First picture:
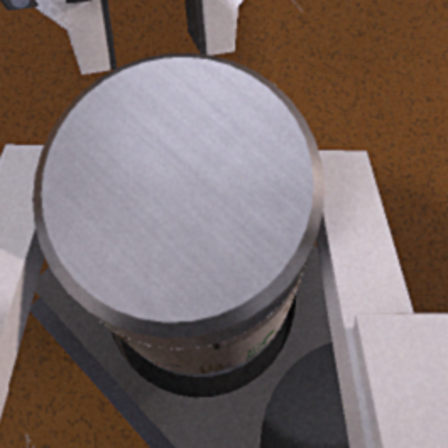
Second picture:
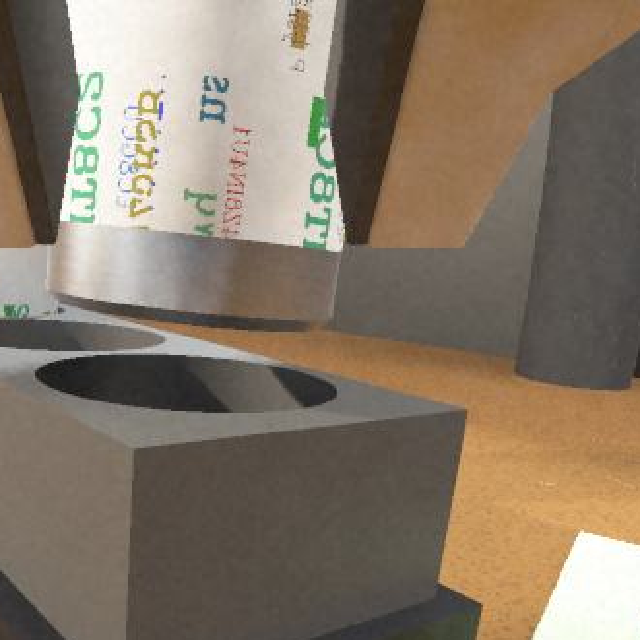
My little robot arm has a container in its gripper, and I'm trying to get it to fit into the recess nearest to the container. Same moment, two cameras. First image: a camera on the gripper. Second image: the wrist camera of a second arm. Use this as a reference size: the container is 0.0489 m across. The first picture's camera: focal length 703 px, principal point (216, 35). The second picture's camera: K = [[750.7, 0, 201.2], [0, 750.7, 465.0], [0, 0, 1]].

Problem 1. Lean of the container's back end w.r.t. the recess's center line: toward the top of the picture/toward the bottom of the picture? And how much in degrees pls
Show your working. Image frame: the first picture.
Bottom at (201, 276)
50 mm back along its center line: (189, 228)
If it were straight, that would be at (198, 222)
The difference has a component of 6.1 px toward the bottom of the picture
At about 4.81 px/mm, that's 6.1 / 4.81 = 1.3 mm
Its back end leans asin(1.3 / 50) = 1° that way, so its bottom points toward the top of the picture
Answer: down, 1 deg
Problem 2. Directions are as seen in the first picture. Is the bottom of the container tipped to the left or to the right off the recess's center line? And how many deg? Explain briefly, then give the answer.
Bottom at (201, 276)
50 mm back along its center line: (189, 228)
If it were straight, that would be at (198, 222)
The difference has a component of 8.7 px to the left
At about 4.83 px/mm, that's 8.7 / 4.83 = 1.8 mm
Its back end leans asin(1.8 / 50) = 2° that way, so its bottom points to the right
Answer: right, 2 deg
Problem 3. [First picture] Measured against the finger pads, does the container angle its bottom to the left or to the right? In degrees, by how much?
right, 3 deg
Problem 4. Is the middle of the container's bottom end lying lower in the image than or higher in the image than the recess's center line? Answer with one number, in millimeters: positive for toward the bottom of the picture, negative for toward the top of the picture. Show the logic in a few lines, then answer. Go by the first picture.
Bottom at (201, 276), recess at (201, 291)
Gap along the axis ≈ 11.8 mm
Pushed straight in, it lands at (201, 285)
Its miss has a component of 5.3 px toward the top of the picture
Scale that way ≈ 3.69 px/mm
Offset = 5.3 / 3.69 = 1.4 mm
Answer: -1.4
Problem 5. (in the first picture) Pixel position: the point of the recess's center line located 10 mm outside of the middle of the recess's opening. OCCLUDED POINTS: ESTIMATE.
(200, 283)
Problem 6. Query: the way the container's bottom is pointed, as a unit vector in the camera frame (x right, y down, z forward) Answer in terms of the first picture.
[0.03, 0.49, 0.87]
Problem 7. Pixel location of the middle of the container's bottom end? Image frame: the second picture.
(188, 312)
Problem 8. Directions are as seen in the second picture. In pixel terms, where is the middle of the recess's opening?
(187, 378)
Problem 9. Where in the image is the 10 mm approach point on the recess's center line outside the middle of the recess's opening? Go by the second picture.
(190, 321)
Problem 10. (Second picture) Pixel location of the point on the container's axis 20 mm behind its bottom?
(201, 190)
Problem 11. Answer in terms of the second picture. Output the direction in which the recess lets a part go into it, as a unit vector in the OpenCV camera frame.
[-0.07, 0.95, 0.29]
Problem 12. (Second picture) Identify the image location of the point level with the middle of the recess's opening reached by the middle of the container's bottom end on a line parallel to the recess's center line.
(184, 379)
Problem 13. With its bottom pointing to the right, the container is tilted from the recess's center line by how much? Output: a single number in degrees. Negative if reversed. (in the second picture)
-2
